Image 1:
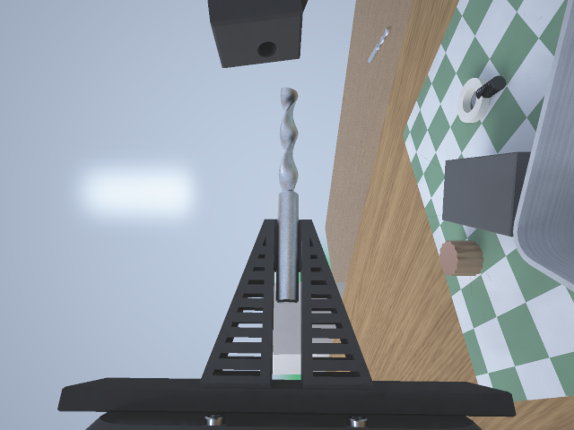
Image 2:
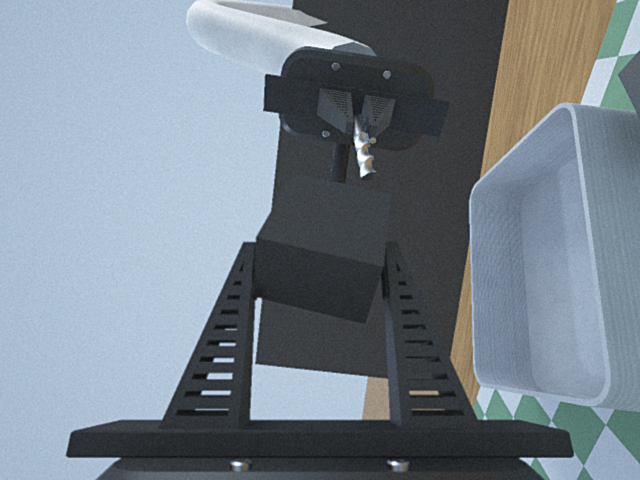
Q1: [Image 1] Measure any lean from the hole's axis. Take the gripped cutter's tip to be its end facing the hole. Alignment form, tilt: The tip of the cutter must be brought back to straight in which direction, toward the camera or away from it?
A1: The tip must be brought back 7° toward the camera.
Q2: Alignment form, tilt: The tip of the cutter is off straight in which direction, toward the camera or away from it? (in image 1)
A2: The tip is off straight by 7° away from the camera.
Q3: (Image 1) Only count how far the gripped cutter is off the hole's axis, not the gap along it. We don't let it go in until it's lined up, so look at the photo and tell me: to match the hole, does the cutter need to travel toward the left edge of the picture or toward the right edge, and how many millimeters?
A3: Toward the left edge, 6.1 mm
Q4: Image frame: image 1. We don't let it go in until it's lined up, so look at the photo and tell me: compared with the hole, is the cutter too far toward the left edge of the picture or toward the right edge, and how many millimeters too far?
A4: Toward the right edge, 6.1 mm
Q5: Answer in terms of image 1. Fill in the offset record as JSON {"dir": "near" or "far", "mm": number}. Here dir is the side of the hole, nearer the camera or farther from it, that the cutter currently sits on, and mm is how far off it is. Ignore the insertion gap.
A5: {"dir": "far", "mm": 3.9}
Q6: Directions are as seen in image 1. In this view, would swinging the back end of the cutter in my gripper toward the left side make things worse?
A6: Yes
